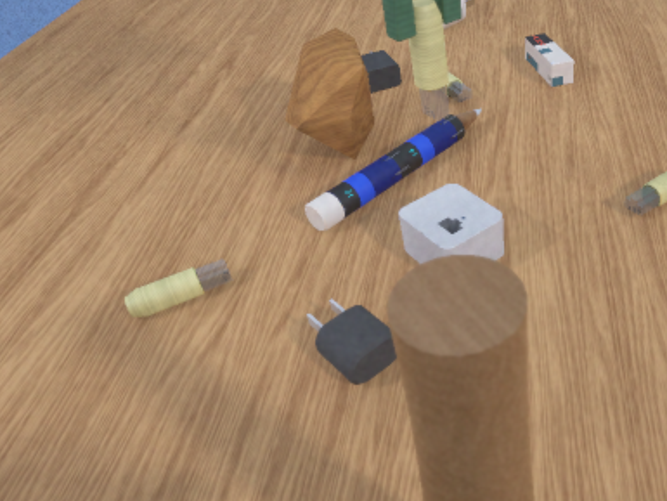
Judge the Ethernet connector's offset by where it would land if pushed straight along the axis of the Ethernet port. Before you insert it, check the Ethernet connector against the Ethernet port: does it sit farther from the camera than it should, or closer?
Farther
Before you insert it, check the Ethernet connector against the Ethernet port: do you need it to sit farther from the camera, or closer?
Closer
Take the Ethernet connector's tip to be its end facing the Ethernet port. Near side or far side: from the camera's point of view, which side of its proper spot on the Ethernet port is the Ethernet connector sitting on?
Far side
